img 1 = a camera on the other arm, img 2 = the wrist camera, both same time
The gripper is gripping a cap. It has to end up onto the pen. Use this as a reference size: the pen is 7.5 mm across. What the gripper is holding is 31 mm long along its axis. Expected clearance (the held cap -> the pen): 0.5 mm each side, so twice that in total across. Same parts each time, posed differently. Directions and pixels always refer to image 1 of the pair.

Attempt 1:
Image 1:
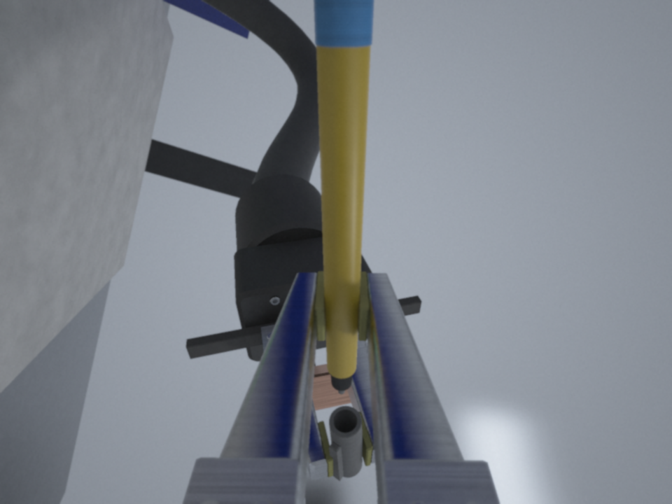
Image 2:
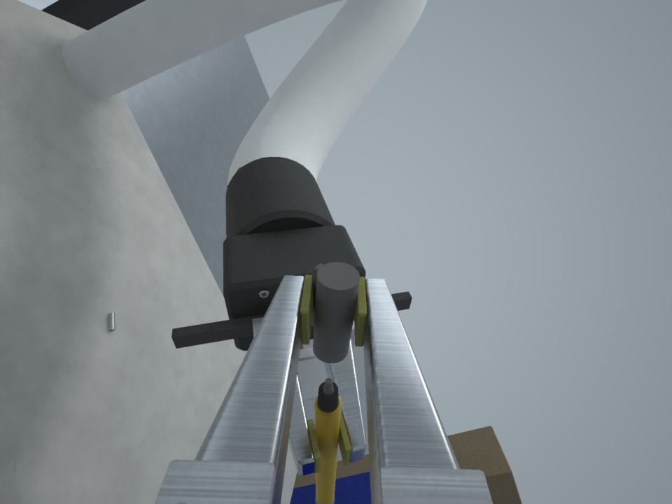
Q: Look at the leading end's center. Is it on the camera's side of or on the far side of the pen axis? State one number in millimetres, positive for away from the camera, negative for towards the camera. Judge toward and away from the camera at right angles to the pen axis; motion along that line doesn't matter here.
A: -4.1
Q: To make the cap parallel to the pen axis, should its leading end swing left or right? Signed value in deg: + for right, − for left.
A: 3
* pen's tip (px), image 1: (341, 391)

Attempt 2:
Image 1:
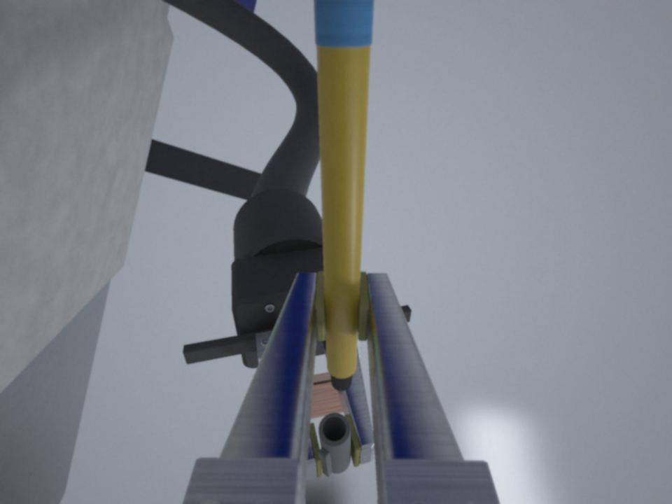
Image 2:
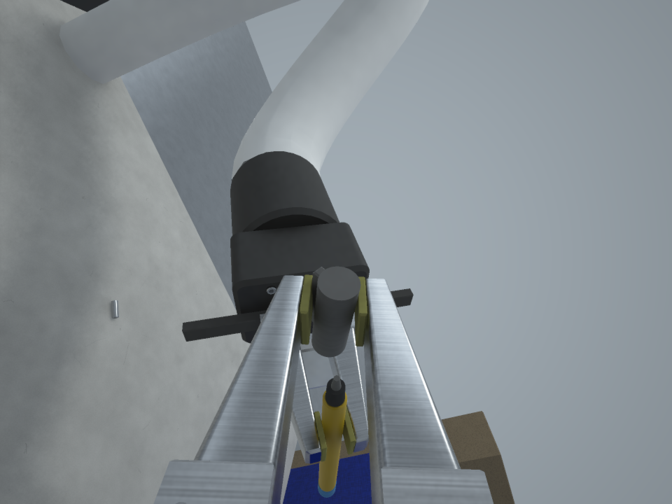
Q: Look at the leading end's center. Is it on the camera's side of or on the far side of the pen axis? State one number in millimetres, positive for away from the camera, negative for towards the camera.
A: -4.3
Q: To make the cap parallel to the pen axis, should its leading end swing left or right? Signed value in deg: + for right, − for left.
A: 1
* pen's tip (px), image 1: (341, 391)
